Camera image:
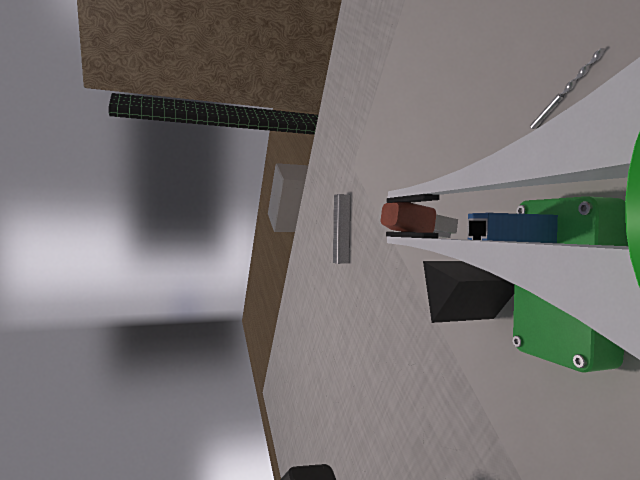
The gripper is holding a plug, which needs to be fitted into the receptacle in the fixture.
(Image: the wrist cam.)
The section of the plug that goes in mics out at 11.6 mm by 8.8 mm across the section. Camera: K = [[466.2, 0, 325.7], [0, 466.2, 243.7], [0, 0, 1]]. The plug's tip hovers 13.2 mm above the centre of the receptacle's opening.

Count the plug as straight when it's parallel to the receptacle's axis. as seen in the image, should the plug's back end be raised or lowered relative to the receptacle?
it should be lowered.
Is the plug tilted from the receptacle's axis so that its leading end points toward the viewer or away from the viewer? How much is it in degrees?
12° away
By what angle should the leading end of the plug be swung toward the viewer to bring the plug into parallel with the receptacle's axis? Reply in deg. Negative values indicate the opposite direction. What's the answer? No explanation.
12
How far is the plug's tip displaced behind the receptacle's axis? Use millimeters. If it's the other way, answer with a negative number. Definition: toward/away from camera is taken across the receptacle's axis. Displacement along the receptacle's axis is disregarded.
4.2
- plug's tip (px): (448,226)
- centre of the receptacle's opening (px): (477,228)
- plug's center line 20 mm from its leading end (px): (416,219)
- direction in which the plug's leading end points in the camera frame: [0.83, 0.12, 0.54]
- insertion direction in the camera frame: [0.94, 0.00, 0.35]
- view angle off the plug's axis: 43°
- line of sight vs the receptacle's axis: 52°
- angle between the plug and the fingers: 78°
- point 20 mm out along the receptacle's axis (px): (440,227)
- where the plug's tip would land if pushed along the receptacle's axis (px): (471,226)
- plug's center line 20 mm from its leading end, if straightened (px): (410,225)
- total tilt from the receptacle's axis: 14°
